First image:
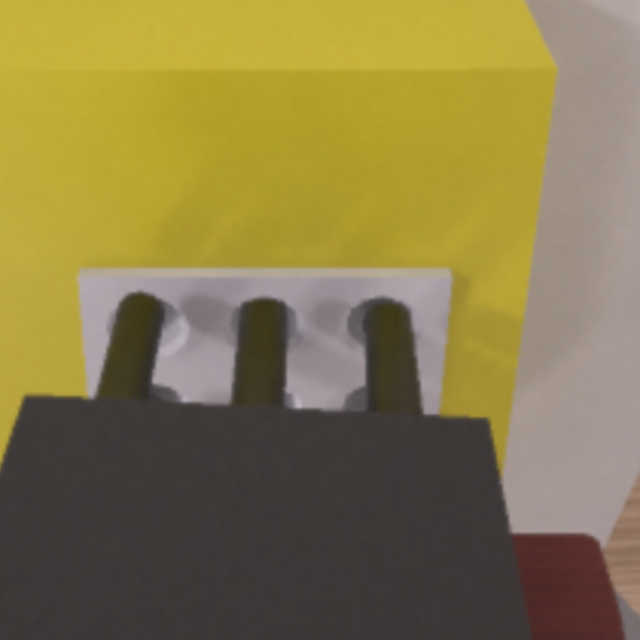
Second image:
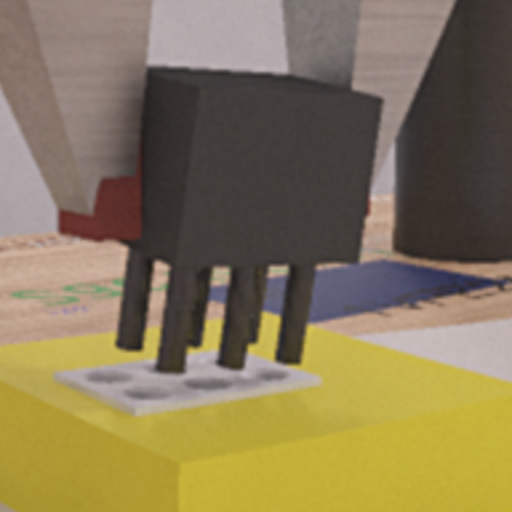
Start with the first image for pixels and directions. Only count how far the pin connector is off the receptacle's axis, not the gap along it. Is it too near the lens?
Yes

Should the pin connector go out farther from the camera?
Yes

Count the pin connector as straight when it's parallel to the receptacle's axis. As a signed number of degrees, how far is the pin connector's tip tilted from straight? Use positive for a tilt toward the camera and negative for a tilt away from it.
-5.8°

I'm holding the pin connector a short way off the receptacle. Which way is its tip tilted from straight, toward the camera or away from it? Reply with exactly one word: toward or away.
away

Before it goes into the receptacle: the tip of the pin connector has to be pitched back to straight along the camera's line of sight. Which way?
Toward the lens

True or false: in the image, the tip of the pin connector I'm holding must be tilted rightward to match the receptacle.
False

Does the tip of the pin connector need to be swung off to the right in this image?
No.
